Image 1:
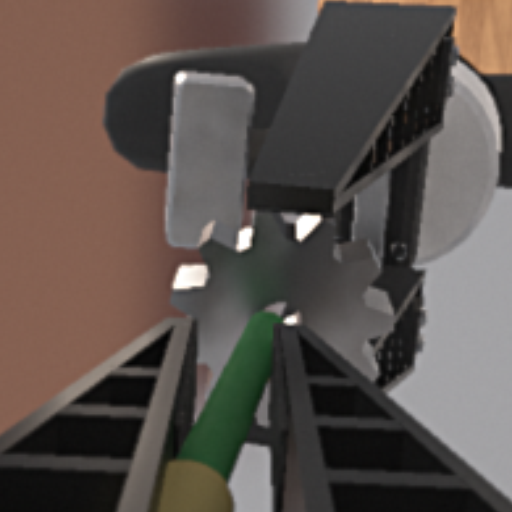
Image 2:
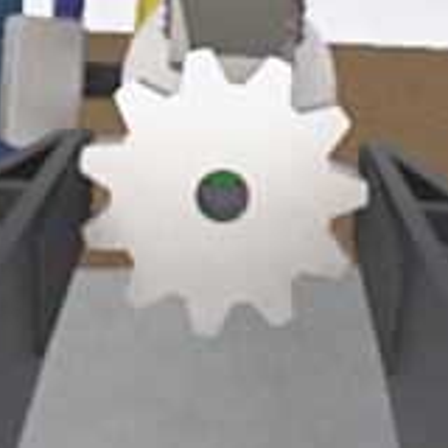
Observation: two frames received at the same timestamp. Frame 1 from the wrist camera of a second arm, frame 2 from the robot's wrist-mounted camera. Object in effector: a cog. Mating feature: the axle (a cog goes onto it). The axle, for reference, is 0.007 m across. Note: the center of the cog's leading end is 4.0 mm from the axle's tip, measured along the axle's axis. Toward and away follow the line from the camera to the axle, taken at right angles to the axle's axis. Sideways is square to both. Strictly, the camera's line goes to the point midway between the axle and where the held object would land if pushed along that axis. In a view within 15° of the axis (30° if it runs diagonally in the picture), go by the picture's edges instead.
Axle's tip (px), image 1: (266, 330)
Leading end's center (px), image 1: (280, 324)
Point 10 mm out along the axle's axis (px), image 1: (274, 312)
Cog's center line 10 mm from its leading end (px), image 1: (280, 307)
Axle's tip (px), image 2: (223, 162)
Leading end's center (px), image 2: (223, 181)
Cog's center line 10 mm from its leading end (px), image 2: (222, 191)
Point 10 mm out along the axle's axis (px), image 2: (223, 180)
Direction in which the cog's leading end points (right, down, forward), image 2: [0.01, -0.13, 0.99]
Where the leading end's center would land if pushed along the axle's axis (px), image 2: (223, 174)
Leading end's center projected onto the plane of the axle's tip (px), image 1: (277, 331)
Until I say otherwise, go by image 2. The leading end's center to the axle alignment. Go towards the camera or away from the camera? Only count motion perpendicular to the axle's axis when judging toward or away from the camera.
Towards
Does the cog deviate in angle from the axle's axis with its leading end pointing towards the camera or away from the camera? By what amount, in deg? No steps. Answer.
Away, 7.6°
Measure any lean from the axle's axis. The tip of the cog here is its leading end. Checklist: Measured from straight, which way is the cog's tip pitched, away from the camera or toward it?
The tip is pitched 7.6° away from the camera.
